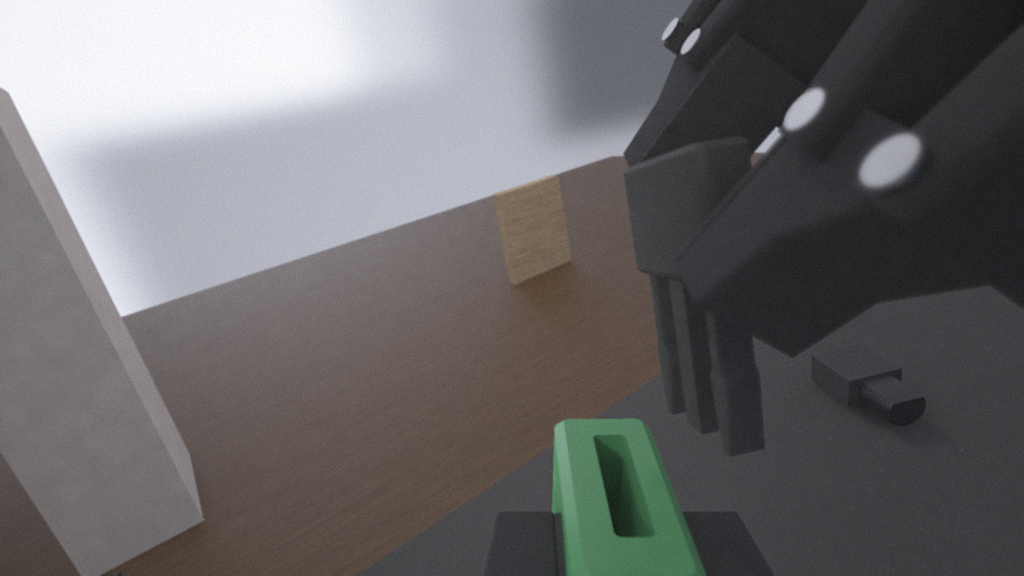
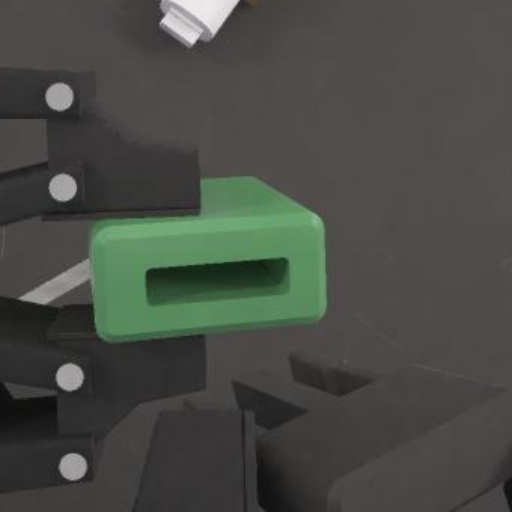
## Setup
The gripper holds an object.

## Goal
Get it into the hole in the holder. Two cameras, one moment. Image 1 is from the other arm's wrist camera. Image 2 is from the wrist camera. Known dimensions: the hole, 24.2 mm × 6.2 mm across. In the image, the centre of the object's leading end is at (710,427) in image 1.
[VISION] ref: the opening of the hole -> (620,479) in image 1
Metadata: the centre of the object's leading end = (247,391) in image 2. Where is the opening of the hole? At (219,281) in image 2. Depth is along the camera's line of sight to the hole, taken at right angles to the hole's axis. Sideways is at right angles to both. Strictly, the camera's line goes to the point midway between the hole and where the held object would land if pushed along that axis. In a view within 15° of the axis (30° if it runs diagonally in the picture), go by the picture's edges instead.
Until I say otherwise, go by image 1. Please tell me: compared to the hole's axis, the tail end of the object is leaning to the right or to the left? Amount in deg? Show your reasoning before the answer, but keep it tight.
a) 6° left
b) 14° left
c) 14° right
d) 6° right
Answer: Tip at (710,427)
30 mm back along its center line: (688,250)
If it were straight, that would be at (738,257)
The difference has a component of 49.0 px to the left
At about 6.95 px/mm, that's 49.0 / 6.95 = 7.1 mm
Its tail end leans asin(7.1 / 30) = 14° that way, so its tip points to the right
Answer: b

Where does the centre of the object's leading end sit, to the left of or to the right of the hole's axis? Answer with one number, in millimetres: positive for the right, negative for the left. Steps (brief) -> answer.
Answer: Tip at (710,427), hole at (620,479)
Gap along the axis ≈ 9.0 mm
Pushed straight in, it lands at (703,470)
Its miss has a component of 81.6 px to the right
Scale that way ≈ 6.15 px/mm
Offset = 81.6 / 6.15 = 13.3 mm
Answer: 13.3

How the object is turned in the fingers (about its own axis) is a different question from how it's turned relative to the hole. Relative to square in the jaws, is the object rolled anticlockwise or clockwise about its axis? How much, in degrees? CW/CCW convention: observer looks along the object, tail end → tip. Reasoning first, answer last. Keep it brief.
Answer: Across its tip, its midline runs from (694,431) to (726,423)
Square in the fingers, that would run from (693,429) to (728,425)
So it's rolled about 14° anticlockwise
Answer: Anticlockwise, 14°

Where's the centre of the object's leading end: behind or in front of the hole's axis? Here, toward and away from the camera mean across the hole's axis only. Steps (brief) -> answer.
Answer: Image 1: tip at (710,427), hole at (620,479)
Image 2: tip at (247,391), hole at (219,281)
Let g be the gap along the axis, d the offset away from image 1's camera, and s the offset to the right in image 1
s ≈ 13.3 mm
In image 1 it looks 10.6 mm out along the axis: 0.75 g + 0.65 d - 0.06 s = 10.6
In image 2 it looks -6.0 mm across the axis (right is positive): 0.62 d - 0.78 s = -6.0
Solving: g = 9.1 mm, d = 7.1 mm
Answer: Behind

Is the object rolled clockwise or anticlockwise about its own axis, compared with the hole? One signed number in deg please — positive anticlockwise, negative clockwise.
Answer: 10

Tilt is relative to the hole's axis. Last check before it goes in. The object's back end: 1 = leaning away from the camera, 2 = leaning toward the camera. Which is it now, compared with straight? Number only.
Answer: 1

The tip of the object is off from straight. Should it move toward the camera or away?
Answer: away

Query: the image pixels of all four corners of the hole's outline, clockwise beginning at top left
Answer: (592,434), (625,434), (656,537), (614,537)

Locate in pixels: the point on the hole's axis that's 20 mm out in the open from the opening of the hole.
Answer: (629,378)

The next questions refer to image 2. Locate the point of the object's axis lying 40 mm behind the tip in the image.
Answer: (413,461)

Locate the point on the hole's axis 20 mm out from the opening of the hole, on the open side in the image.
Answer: (245,319)

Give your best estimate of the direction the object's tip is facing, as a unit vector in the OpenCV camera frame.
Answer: [-0.44, 0.15, 0.89]

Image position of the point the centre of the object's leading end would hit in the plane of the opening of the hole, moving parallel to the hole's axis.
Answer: (235,369)
